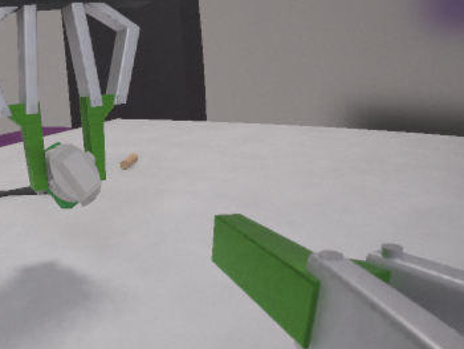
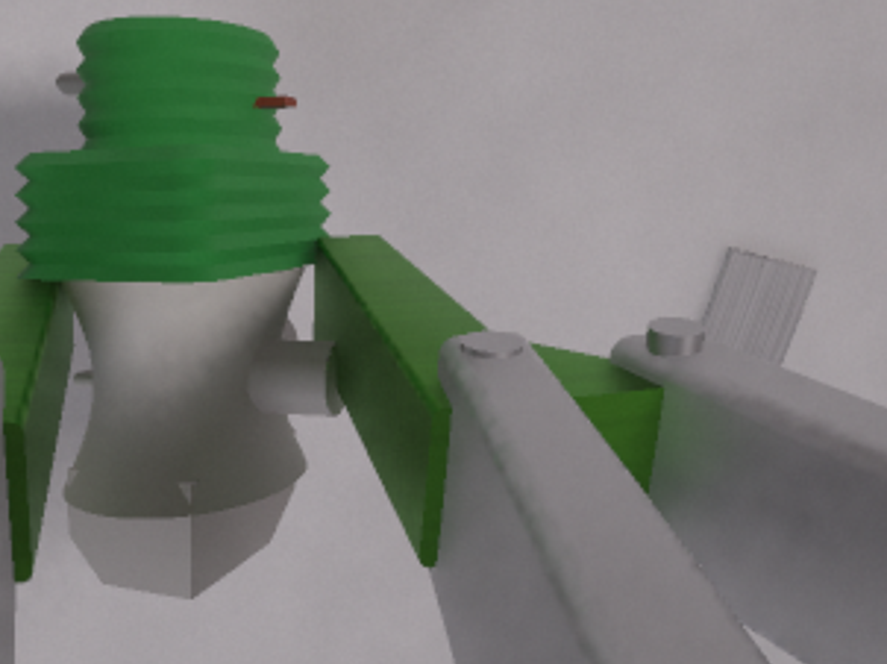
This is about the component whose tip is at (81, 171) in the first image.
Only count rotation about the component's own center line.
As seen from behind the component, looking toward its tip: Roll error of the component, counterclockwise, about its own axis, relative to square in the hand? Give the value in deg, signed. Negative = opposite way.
-29.5

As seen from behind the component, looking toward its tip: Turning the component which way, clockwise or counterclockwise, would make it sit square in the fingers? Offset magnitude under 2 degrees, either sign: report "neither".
counterclockwise

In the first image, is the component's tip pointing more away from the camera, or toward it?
toward

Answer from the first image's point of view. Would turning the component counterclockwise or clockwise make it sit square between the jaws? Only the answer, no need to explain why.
clockwise

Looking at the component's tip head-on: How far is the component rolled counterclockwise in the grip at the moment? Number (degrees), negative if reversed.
29.5
